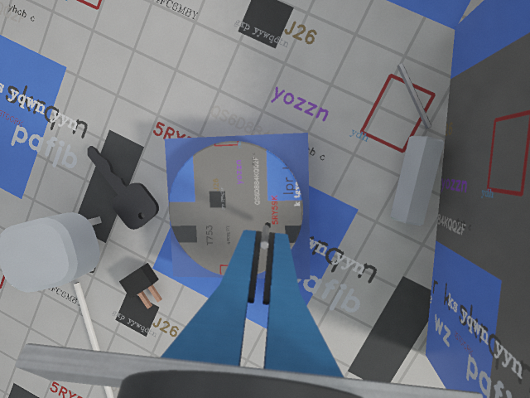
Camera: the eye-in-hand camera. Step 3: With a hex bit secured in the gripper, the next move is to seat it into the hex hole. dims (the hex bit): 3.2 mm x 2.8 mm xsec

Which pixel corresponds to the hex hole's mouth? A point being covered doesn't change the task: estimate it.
x=267, y=225
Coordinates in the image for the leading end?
x=266, y=227
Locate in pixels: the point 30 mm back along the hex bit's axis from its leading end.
x=264, y=241
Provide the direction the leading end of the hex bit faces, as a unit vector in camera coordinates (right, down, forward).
[0.02, -0.09, 1.00]
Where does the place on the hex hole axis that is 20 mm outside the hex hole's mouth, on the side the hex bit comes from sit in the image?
x=261, y=234
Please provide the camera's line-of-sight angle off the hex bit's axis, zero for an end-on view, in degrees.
10 deg
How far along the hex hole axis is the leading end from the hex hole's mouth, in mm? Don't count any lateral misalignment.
Can't tell exactly from nearly end-on: probably 3 to 19 mm. A look from the side would settle it.
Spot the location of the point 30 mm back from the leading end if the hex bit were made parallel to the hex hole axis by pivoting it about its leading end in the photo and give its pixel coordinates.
x=255, y=243
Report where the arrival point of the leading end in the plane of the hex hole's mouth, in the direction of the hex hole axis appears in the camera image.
x=267, y=225
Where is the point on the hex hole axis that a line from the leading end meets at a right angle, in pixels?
x=265, y=227
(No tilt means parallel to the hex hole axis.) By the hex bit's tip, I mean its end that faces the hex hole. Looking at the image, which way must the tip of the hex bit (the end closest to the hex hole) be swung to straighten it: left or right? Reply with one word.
right
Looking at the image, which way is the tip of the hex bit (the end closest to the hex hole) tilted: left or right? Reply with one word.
left
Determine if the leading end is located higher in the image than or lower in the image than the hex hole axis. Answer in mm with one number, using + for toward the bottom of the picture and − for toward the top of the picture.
0.0
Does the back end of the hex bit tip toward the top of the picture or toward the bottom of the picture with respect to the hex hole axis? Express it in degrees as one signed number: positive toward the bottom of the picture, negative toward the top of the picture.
-2
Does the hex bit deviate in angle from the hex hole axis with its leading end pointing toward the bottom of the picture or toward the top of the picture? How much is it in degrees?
down, 2 deg
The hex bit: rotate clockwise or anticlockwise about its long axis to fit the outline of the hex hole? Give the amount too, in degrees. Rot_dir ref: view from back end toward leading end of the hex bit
Unclear from this view: probably between 18 deg clockwise and 19 deg anticlockwise. A closer look or another angle would help.
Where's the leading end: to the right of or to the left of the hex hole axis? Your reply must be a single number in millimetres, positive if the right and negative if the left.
0.1
